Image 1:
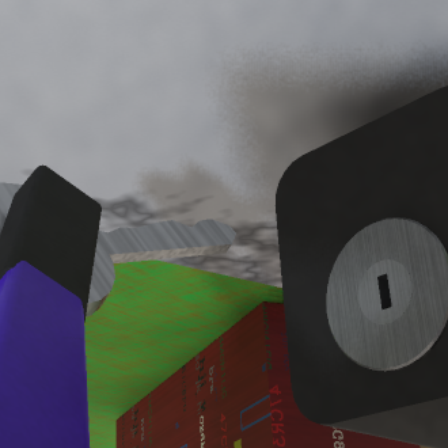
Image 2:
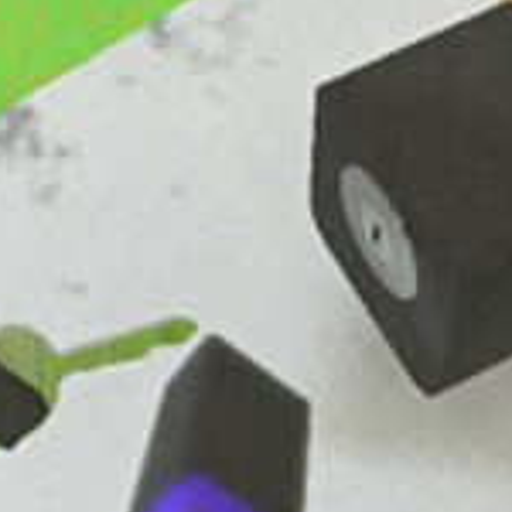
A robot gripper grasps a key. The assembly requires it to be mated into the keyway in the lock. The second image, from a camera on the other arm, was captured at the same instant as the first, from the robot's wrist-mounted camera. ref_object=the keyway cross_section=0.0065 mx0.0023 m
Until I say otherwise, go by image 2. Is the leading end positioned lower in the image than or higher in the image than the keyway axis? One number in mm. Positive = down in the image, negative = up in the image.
0.6

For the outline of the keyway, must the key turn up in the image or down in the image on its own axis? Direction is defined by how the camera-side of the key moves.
down

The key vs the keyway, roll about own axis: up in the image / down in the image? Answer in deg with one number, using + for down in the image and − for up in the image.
-28

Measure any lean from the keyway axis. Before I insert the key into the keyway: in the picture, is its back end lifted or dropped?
Lifted

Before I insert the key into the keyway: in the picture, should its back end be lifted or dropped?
Dropped

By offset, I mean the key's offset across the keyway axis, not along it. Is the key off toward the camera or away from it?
away

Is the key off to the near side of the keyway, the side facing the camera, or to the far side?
far

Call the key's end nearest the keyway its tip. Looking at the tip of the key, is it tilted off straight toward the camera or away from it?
Away

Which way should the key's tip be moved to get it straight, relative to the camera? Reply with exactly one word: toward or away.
toward
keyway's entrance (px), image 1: (384, 291)
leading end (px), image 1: (230, 234)
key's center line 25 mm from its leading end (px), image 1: (115, 242)
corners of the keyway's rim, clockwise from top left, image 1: (377, 276), (387, 273), (392, 306), (382, 310)
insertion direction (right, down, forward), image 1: [0.76, 0.32, 0.56]
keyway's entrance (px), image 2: (376, 234)
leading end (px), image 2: (194, 325)
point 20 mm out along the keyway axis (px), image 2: (287, 277)
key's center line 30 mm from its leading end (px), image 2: (52, 371)
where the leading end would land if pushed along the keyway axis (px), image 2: (377, 237)
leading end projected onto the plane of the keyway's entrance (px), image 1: (382, 287)
